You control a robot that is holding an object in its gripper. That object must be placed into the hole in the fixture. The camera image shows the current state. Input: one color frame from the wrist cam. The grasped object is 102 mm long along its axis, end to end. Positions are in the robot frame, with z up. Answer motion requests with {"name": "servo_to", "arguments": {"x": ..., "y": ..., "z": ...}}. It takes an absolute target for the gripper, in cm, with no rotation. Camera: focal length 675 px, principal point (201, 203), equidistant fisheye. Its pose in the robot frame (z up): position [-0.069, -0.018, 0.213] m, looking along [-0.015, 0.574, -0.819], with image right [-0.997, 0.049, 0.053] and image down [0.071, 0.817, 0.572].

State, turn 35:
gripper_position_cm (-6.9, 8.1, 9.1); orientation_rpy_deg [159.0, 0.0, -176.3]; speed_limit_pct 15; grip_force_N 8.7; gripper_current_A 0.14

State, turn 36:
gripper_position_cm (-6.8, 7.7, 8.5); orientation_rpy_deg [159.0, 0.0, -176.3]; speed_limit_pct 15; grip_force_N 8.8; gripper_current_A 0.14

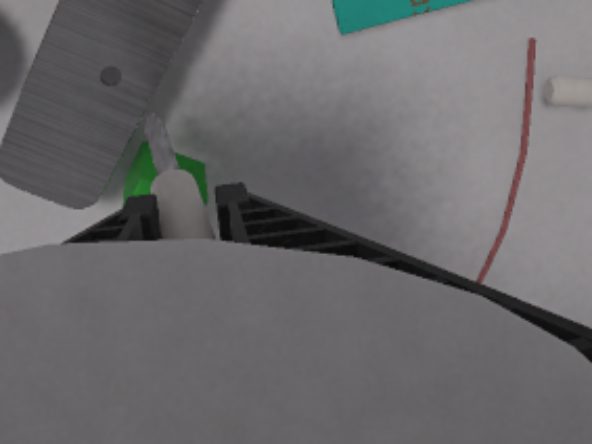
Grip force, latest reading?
8.8 N
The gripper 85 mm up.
{"name": "servo_to", "arguments": {"x": -6.8, "y": 7.7, "z": 17.0}}
